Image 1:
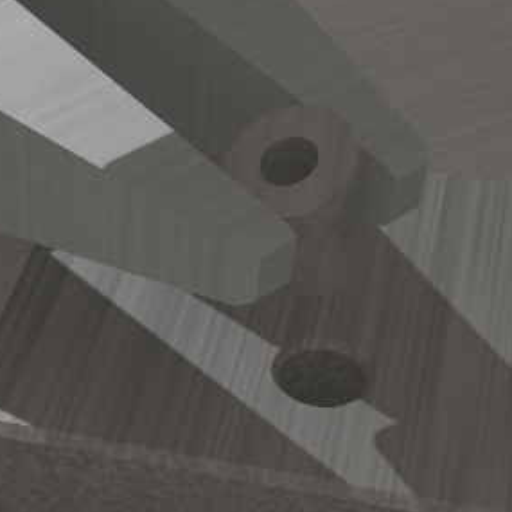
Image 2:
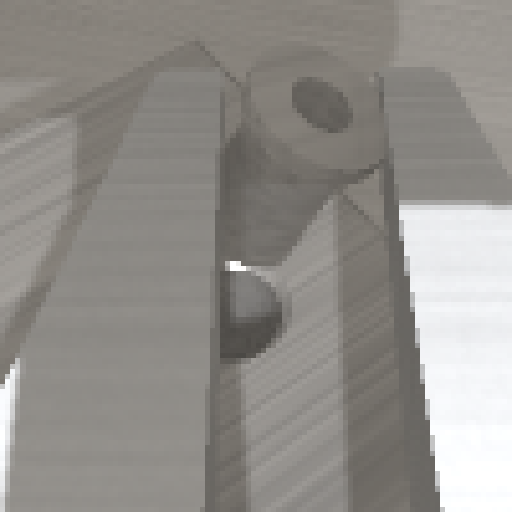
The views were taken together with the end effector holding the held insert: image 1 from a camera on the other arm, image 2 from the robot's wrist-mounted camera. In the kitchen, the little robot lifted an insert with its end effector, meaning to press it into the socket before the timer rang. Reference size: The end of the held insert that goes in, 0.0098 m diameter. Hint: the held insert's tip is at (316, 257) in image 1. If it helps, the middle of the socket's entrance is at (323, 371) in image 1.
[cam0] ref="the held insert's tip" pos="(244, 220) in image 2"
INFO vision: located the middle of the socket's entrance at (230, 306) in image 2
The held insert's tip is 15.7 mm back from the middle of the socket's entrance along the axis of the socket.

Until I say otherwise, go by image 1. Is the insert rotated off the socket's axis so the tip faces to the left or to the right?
Right
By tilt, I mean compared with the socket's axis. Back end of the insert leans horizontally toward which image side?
Left
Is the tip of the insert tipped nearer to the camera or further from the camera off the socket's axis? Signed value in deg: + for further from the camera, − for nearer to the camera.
20
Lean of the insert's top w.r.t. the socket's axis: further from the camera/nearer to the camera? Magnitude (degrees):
20 degrees nearer
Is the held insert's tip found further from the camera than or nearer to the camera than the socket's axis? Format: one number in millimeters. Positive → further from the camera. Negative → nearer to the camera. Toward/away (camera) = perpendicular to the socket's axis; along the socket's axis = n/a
0.1
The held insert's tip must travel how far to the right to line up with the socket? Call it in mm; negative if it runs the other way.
3.0
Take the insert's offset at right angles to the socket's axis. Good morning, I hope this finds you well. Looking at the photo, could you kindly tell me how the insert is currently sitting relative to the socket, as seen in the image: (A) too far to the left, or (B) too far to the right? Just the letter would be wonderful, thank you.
A
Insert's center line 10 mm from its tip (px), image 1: (300, 200)
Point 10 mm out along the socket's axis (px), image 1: (335, 303)
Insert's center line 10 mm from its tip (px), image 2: (291, 150)
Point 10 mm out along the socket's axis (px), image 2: (227, 240)
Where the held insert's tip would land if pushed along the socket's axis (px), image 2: (247, 328)
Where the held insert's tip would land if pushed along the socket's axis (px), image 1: (297, 367)
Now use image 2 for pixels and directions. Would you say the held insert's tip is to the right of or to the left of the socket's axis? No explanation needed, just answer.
Right
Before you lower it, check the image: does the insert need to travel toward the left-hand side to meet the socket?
Yes
